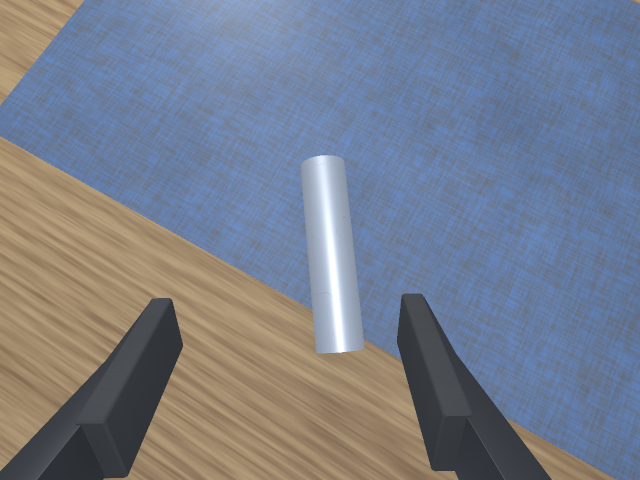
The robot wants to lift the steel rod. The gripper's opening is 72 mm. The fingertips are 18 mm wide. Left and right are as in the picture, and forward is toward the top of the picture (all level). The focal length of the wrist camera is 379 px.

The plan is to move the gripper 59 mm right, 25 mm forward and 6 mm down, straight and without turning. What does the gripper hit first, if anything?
Nothing

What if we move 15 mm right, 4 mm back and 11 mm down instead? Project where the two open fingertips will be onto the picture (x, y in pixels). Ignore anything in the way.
[232, 335] and [436, 331]

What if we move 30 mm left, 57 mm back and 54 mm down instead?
[143, 456] and [309, 453]

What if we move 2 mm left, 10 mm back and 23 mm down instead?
[193, 349] and [382, 345]

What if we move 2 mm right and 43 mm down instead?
[218, 322] and [383, 319]

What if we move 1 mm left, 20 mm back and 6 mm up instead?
[161, 391] and [401, 386]

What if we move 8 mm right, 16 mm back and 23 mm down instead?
[217, 365] and [408, 361]

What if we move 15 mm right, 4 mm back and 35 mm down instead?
[244, 331] and [417, 327]
